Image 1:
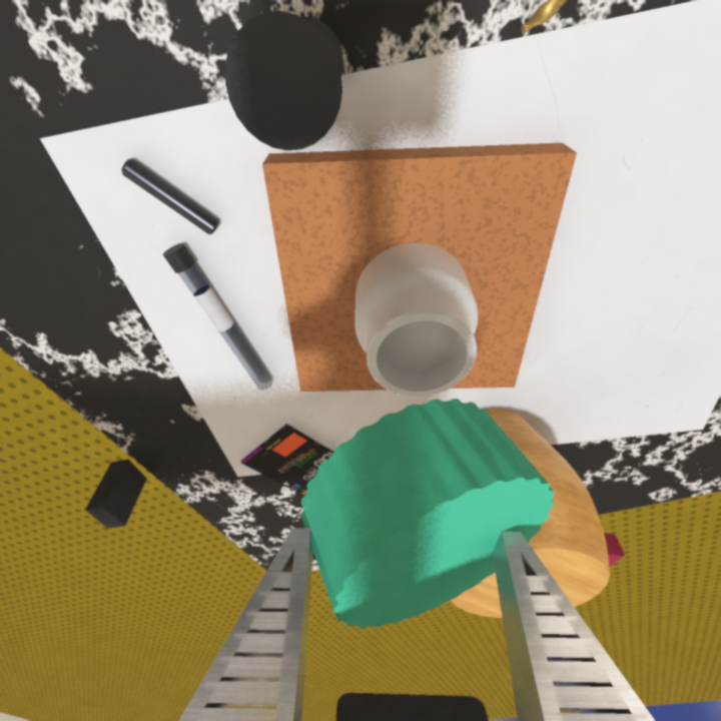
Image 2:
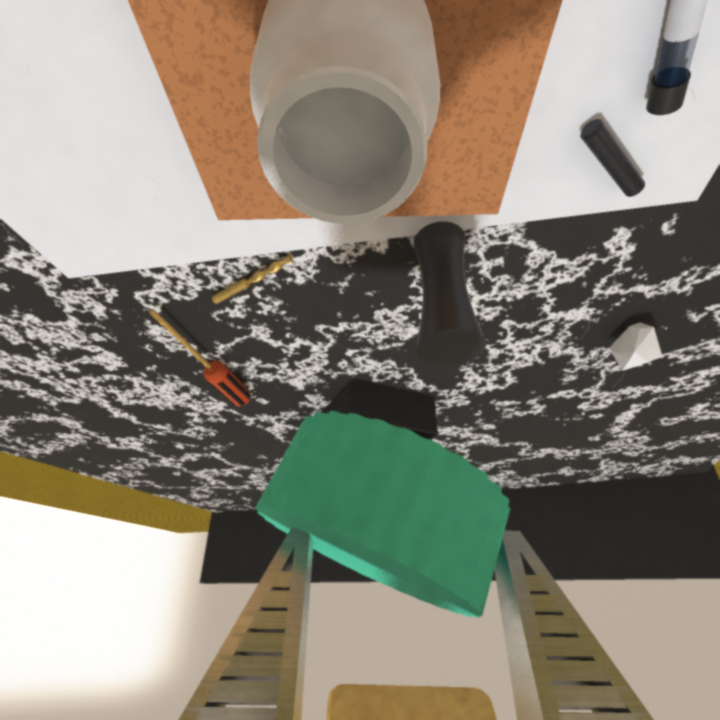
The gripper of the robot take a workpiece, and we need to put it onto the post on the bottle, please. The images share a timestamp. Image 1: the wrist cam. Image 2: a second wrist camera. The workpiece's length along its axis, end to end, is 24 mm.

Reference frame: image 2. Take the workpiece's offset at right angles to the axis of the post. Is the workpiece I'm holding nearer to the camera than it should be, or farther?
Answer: It's farther than it should be.
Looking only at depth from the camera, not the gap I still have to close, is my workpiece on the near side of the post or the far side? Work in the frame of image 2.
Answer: It's on the far side.
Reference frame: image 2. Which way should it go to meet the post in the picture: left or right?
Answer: Left
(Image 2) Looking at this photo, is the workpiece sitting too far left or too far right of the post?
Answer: It's sitting too far right.
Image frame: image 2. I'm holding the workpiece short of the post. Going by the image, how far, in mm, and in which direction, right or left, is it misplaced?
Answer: 15.7 mm, right
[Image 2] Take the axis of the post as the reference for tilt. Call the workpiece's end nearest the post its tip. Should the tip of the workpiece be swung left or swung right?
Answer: It should be swung left.
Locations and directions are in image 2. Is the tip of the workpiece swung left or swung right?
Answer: It's swung right.
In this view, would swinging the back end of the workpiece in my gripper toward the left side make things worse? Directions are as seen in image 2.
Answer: Yes
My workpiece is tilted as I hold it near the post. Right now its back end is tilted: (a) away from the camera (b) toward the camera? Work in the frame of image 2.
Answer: b
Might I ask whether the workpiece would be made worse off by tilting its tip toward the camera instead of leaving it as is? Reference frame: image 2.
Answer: No
